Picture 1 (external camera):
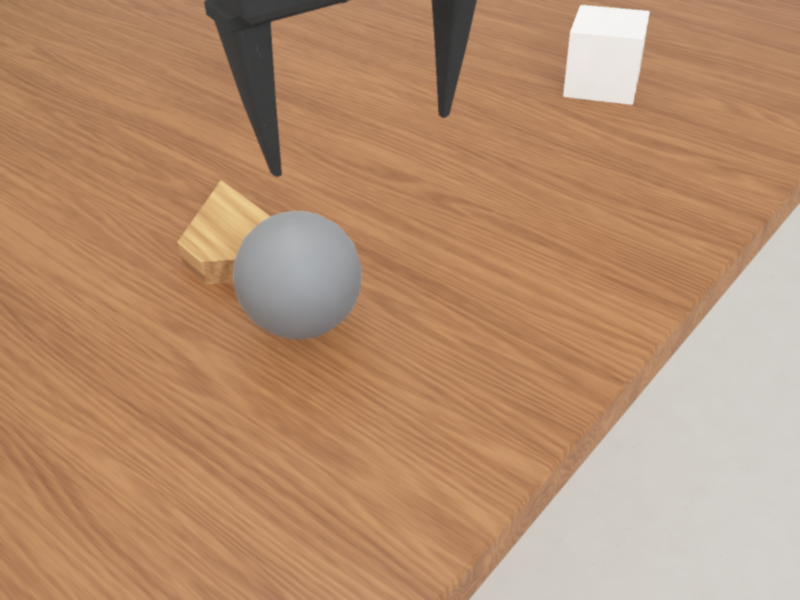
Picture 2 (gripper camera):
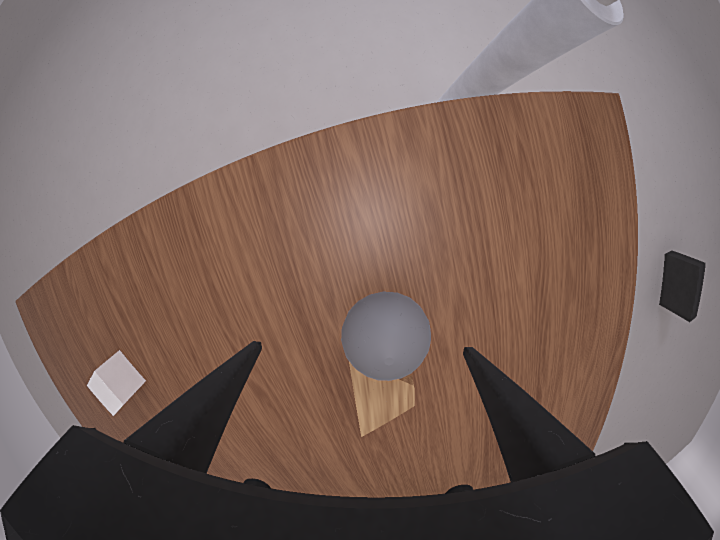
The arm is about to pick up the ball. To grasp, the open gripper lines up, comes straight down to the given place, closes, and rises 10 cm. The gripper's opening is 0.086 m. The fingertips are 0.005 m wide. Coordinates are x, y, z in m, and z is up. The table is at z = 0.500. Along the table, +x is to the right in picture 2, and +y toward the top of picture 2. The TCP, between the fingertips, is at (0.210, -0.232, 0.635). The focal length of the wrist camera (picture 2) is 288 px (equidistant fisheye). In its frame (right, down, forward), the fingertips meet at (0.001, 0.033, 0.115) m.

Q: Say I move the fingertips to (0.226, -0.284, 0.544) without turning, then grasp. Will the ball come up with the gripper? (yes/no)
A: yes

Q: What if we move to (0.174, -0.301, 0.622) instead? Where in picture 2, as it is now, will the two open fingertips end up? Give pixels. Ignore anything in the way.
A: (234, 423) and (374, 437)

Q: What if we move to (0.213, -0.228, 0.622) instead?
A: (275, 323) and (462, 327)

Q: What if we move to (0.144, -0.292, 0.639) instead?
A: (178, 422) and (318, 448)

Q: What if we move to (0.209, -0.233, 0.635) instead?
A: (259, 347) and (460, 352)

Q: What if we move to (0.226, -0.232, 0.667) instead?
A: (279, 398) and (530, 393)

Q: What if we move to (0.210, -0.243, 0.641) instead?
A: (261, 374) and (463, 379)

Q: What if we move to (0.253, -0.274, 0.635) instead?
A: (361, 419) and (522, 409)

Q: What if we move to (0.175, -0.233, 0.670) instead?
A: (153, 384) and (386, 415)
